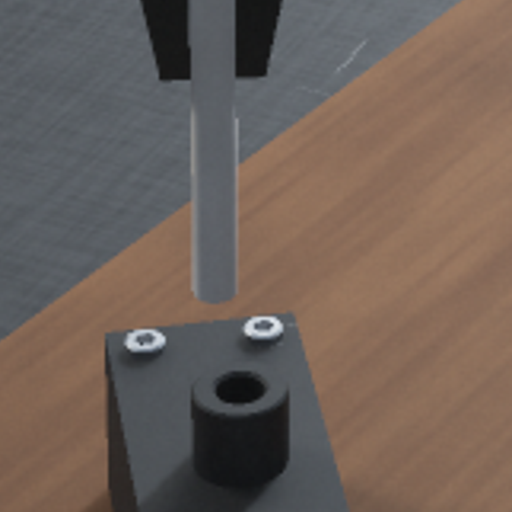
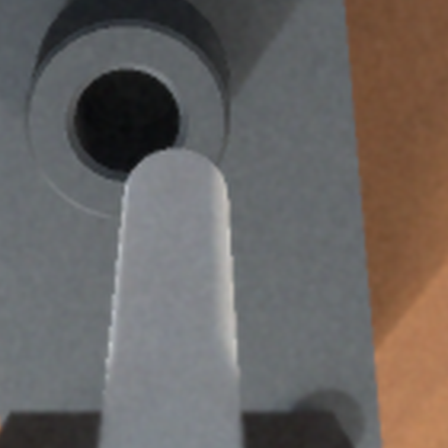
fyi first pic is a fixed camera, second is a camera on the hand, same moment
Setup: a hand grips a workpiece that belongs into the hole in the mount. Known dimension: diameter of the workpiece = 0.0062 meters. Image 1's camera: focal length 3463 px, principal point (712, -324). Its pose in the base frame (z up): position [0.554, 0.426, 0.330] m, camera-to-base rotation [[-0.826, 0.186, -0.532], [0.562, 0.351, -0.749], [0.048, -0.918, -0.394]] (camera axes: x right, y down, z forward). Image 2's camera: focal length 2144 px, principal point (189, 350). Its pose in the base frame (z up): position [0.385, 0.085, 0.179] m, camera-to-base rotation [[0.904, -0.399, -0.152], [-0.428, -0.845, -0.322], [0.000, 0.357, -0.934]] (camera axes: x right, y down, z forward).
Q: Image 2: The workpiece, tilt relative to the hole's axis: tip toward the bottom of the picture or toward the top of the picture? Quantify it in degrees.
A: 0°

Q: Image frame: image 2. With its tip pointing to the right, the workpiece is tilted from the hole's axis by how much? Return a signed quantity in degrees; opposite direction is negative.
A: 0

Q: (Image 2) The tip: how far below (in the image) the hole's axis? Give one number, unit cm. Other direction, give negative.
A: 0.0

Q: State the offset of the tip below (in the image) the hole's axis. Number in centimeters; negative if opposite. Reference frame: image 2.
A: 0.0
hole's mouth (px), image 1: (240, 387)
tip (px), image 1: (215, 291)
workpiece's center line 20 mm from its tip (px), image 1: (214, 167)
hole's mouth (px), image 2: (126, 123)
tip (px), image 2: (175, 198)
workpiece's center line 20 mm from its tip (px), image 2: (173, 313)
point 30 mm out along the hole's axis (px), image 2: (111, 268)
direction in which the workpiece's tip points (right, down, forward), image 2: [0.00, -0.36, 0.93]
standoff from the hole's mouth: 1.6 cm
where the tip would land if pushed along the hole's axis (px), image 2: (177, 128)
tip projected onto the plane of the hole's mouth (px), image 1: (216, 387)
